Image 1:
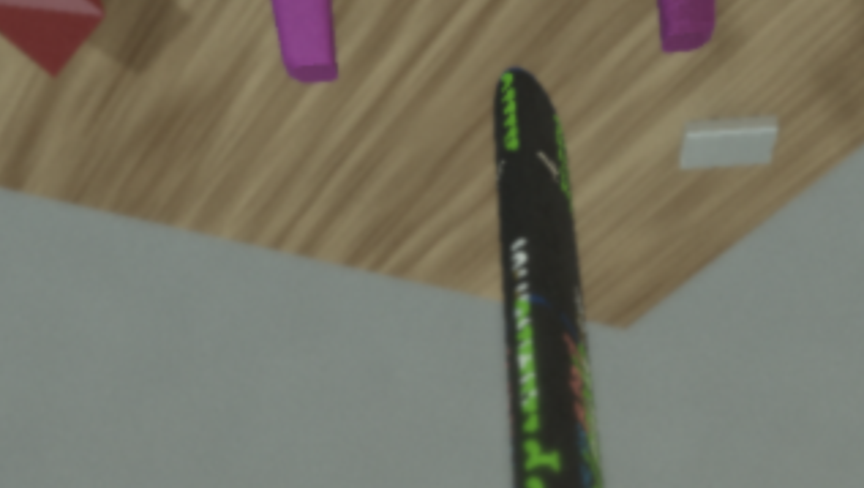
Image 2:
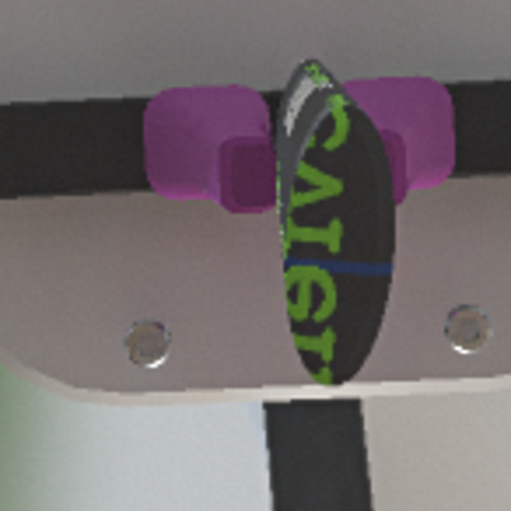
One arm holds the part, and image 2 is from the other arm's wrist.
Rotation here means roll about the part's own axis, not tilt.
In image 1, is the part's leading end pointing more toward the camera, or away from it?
Away

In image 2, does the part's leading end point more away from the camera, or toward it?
Toward

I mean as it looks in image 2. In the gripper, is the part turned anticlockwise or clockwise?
Clockwise

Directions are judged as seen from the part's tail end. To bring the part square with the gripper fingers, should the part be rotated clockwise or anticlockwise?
Clockwise

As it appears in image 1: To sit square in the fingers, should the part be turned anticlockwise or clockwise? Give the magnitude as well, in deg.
6 degrees clockwise
